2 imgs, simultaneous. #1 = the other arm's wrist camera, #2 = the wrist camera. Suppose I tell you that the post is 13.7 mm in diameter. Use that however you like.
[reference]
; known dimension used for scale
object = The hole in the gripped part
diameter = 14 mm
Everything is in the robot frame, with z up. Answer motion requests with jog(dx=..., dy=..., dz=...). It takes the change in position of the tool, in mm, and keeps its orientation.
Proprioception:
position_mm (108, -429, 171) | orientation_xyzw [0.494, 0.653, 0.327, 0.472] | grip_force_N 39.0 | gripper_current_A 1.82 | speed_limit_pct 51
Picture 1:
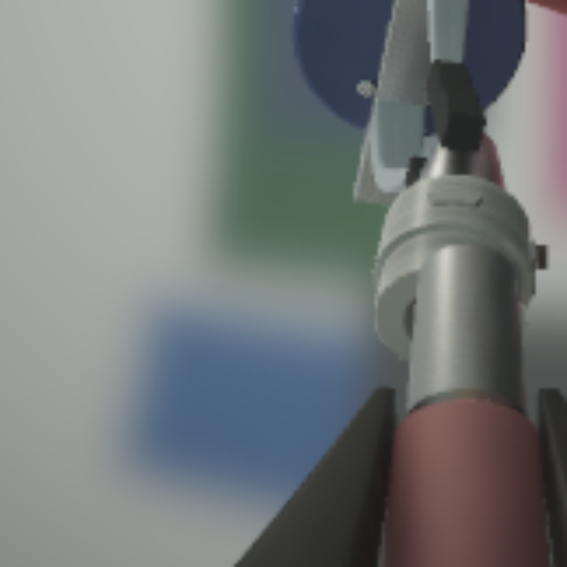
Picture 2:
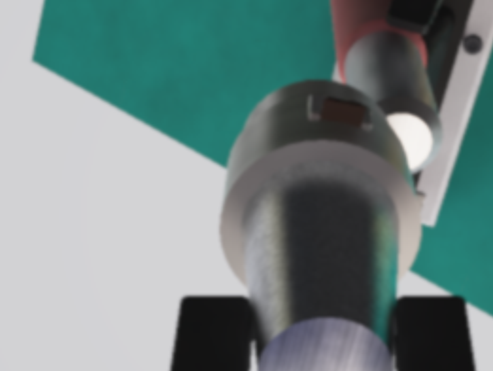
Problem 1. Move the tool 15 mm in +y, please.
jog(dx=0, dy=15, dz=0)
